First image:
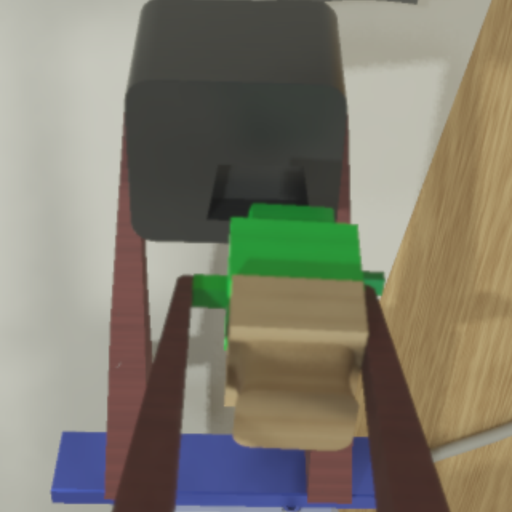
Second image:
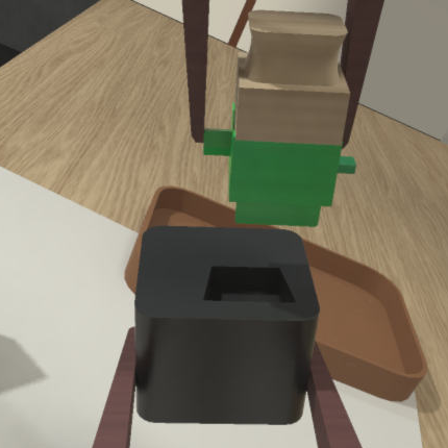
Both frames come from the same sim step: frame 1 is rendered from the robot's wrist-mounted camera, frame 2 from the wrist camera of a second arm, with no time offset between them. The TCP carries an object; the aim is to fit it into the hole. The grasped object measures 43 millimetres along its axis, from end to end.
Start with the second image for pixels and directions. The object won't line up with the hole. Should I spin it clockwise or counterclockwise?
Spin it 2.3° counterclockwise.
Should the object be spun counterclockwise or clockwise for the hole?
Counterclockwise
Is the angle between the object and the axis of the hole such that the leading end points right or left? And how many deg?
Left, 0.3°
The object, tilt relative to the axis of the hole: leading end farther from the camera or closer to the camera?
Farther
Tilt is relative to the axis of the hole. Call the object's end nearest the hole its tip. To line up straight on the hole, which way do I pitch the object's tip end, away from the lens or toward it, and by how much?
Toward the lens, 2.7°
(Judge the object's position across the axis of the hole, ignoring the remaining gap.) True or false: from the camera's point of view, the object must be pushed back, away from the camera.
False
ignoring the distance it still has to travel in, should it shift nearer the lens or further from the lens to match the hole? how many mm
nearer the lens, 6 mm
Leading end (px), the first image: (289, 228)
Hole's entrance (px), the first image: (259, 193)
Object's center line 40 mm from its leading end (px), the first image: (294, 404)
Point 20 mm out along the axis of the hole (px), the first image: (259, 261)
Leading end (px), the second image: (274, 211)
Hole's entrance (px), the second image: (247, 283)
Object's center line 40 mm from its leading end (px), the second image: (294, 38)
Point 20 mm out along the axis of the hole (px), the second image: (254, 209)
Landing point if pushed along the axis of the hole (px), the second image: (268, 271)
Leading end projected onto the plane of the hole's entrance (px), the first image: (287, 173)
